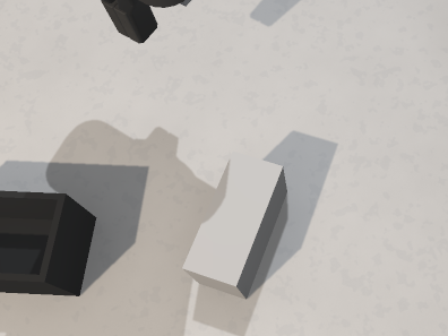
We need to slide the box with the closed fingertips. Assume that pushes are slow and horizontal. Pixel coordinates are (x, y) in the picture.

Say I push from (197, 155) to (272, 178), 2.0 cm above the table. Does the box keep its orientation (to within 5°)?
No.
